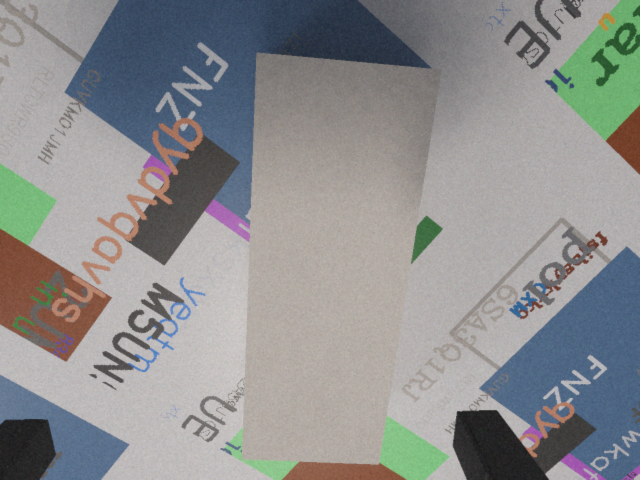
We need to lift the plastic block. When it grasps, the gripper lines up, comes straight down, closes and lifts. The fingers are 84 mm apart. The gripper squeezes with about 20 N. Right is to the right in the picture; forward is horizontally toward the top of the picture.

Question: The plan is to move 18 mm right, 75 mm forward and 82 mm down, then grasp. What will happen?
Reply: It's held firmly, and lifts cleanly.

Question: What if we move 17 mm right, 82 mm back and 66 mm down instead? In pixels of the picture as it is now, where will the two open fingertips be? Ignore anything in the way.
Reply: [218, 478] and [423, 473]

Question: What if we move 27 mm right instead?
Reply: [186, 433] and [580, 425]
